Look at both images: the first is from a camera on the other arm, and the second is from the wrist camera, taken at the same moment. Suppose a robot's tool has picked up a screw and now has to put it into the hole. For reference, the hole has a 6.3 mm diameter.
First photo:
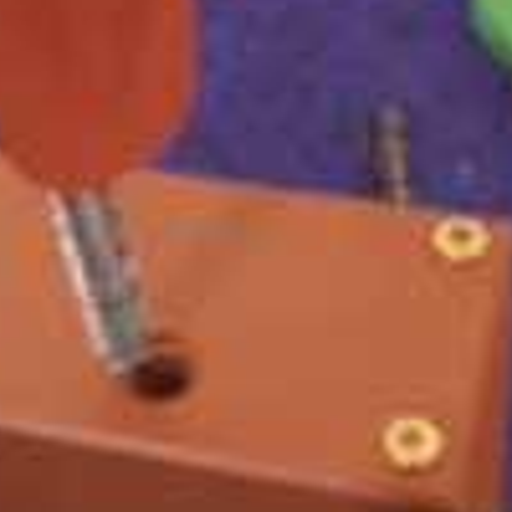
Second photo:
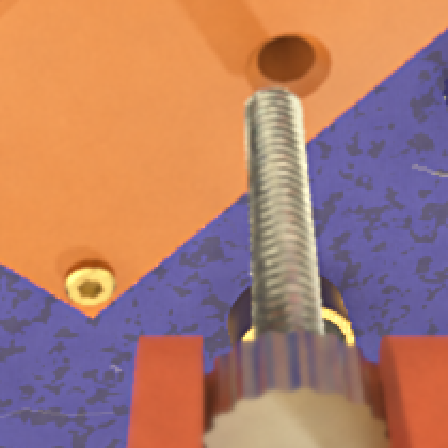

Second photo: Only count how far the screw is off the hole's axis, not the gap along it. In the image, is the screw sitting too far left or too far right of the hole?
Left
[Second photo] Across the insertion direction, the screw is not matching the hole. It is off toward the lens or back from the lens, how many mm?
Back from the lens, 2.0 mm.
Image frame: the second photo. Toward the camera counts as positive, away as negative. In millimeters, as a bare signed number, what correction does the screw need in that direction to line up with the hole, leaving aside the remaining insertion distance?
2.0
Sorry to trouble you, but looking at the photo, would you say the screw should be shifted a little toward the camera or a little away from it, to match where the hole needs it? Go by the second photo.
toward
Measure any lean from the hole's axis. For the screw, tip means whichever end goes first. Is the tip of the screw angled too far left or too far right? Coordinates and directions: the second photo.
Too far right
